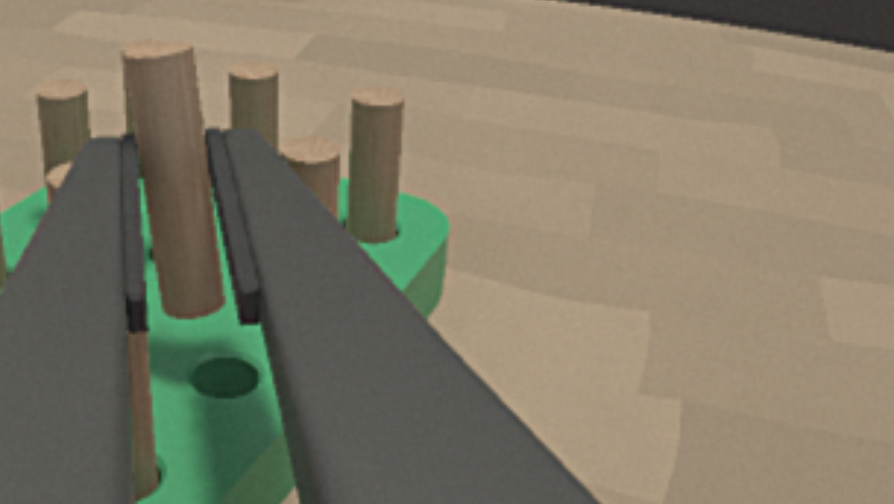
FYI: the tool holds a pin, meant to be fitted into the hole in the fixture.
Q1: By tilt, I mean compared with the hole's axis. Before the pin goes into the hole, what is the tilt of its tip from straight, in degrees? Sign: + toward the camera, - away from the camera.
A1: +8°
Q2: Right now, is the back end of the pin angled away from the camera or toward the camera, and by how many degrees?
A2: Away from the camera, 8 degrees
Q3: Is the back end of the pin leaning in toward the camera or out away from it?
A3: away
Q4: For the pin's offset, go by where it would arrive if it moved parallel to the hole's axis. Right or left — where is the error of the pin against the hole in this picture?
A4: Left
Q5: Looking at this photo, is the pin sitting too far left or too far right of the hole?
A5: It's sitting too far left.
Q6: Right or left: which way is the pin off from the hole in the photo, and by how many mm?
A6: Left, 4.3 mm
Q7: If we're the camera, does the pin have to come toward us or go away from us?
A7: toward us
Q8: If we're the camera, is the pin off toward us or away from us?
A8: away from us
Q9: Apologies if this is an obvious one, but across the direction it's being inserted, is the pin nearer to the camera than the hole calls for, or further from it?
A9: further
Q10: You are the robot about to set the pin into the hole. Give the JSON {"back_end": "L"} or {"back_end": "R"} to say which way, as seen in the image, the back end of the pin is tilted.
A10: {"back_end": "L"}
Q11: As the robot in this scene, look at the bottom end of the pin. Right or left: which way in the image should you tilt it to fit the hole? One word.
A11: left
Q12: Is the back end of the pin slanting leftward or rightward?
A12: It slants leftward.
